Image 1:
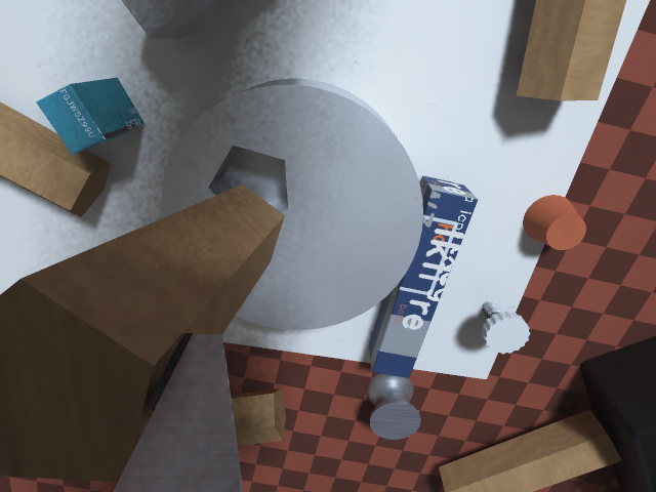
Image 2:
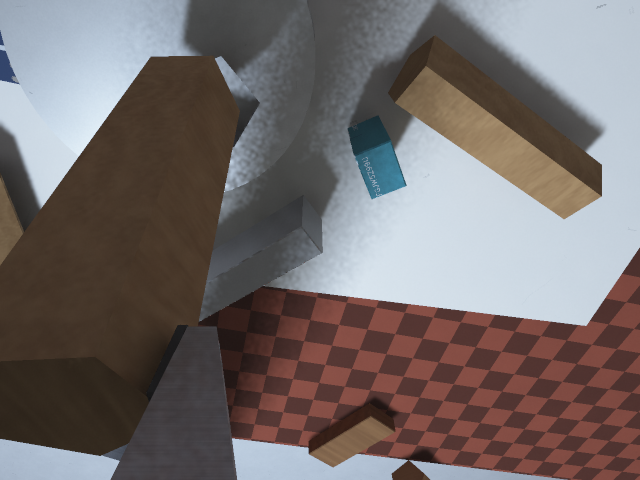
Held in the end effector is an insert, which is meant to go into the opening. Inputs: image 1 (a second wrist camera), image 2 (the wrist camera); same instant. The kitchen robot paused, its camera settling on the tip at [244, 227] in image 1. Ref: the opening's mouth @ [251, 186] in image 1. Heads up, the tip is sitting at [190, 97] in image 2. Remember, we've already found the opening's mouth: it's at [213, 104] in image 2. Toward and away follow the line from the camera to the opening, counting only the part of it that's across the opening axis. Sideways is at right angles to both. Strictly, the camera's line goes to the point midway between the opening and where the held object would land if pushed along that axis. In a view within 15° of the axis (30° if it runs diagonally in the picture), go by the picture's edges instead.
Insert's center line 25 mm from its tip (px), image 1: [225, 243]
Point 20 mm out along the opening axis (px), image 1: [242, 201]
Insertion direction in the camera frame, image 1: [0.01, -0.43, 0.90]
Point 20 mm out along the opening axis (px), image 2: [202, 117]
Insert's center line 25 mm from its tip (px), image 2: [176, 131]
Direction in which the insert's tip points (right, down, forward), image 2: [-0.06, -0.67, 0.74]
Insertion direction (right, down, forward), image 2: [-0.01, -0.52, 0.85]
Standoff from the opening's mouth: 26.3 mm
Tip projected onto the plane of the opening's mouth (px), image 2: [207, 82]
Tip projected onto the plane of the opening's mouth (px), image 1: [255, 204]
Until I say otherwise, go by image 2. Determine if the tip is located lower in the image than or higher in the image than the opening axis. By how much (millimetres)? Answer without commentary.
8.6 mm higher
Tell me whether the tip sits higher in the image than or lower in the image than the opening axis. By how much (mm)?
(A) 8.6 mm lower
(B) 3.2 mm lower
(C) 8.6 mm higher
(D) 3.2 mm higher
C
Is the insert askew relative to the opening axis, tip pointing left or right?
Left
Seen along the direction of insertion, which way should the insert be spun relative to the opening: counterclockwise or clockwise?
It should be spun counterclockwise.
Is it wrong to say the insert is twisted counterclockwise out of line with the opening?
Yes
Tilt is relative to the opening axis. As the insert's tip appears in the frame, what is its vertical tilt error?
Tip tilted up
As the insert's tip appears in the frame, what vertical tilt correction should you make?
Tip tilted down
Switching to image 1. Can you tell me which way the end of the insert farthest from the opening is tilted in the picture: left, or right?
Left
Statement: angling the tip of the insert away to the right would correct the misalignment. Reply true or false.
false
